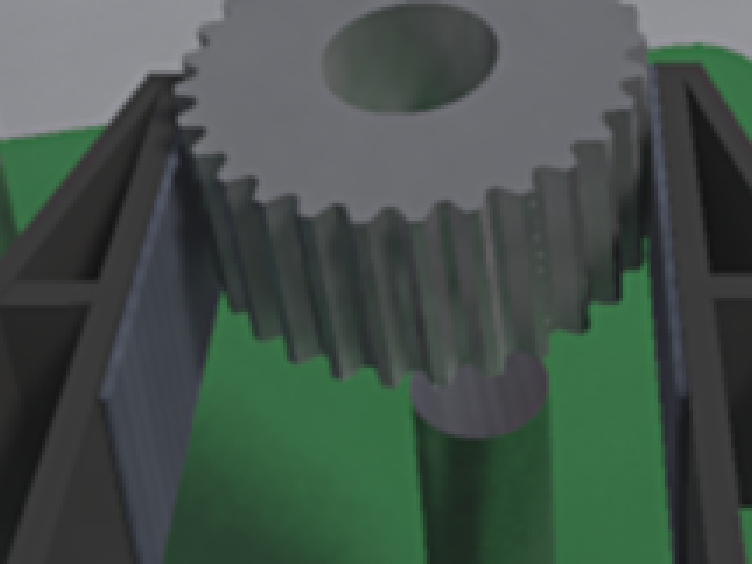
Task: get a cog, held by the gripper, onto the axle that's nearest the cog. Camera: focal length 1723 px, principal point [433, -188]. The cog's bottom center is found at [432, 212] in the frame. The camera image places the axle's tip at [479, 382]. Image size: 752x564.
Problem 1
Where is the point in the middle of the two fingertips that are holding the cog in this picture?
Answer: [429, 163]
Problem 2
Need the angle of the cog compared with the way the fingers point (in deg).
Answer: 88
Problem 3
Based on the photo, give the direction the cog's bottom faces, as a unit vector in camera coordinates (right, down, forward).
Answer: [0.11, 0.86, 0.50]
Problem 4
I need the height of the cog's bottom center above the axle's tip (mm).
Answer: 18.2
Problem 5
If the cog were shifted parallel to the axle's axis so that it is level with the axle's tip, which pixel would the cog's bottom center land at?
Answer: [448, 414]
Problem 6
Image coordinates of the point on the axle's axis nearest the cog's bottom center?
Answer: [465, 181]
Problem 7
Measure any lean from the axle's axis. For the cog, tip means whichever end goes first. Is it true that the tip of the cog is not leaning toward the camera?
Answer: Yes
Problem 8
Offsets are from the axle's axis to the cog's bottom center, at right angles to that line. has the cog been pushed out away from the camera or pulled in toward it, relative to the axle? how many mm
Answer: pulled in toward the camera, 2.7 mm
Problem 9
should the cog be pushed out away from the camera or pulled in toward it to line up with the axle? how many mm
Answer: pushed out away from the camera, 2.7 mm
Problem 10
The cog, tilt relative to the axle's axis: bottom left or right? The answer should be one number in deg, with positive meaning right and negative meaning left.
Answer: 3
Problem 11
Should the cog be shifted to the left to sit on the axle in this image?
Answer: No
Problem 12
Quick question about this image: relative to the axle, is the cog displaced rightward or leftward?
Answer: It's displaced leftward.
